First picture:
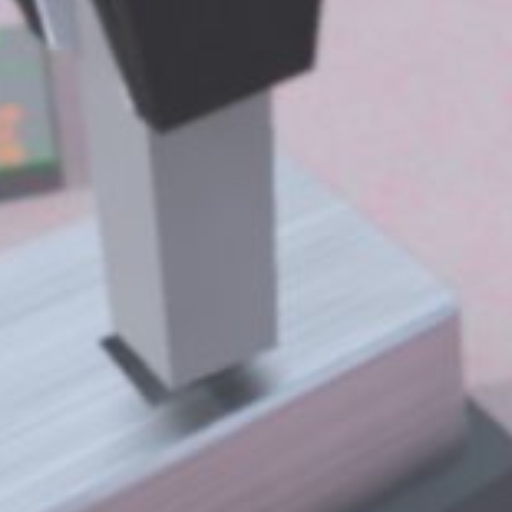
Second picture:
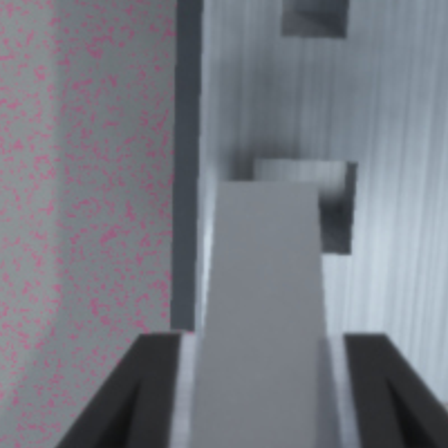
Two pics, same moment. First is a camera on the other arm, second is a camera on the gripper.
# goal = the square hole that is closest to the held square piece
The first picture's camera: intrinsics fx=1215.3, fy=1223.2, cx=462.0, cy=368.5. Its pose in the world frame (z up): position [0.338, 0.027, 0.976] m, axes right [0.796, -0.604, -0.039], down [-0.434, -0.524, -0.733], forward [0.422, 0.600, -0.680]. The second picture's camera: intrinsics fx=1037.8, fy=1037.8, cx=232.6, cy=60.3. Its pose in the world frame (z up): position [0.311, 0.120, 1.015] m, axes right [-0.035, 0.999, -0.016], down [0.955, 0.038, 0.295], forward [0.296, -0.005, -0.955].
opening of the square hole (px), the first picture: (179, 346)
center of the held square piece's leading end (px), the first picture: (194, 336)
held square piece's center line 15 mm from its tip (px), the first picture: (185, 217)
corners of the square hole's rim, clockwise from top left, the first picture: (96, 341), (204, 291), (263, 351), (151, 407)
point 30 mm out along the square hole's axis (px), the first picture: (117, 112)
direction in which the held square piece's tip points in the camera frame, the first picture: [-0.08, 0.78, 0.63]
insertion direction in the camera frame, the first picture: [0.04, 0.73, 0.68]
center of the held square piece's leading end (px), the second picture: (267, 223)
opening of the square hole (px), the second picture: (303, 207)
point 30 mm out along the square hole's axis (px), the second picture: (316, 326)
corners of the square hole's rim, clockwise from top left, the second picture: (254, 158), (358, 162), (351, 255), (250, 251)
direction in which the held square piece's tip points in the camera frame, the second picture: [0.04, -0.42, 0.91]
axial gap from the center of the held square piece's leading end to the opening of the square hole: 0.47 cm
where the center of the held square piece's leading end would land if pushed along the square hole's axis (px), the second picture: (266, 208)
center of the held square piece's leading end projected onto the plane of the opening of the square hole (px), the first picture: (203, 368)

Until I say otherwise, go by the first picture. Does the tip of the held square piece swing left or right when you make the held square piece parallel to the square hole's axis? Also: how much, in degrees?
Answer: 7.5° right

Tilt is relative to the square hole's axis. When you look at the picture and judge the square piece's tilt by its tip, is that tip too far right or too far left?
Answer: The tip is too far left.

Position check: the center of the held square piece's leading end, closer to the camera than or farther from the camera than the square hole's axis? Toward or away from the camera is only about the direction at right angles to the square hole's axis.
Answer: closer

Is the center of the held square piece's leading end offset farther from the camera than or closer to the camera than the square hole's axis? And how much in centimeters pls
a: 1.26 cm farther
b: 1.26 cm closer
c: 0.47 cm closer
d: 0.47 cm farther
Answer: c

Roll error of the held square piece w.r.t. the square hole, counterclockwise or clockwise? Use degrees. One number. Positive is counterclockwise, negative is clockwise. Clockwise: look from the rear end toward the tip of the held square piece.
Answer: 2.7

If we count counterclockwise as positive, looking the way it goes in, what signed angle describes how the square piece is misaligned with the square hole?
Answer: 2.7°
